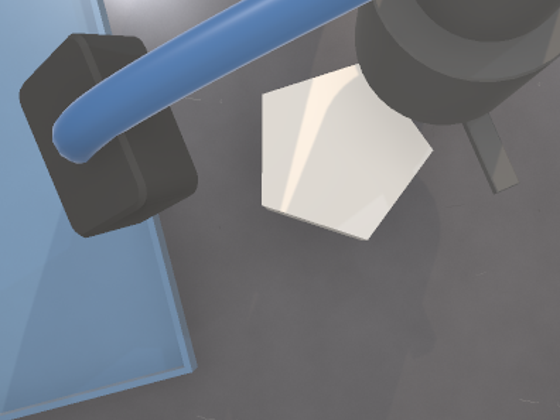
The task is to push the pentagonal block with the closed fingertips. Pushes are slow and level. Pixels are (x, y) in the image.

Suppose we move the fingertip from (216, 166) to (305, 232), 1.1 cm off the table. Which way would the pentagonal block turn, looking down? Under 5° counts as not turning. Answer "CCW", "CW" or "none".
CCW
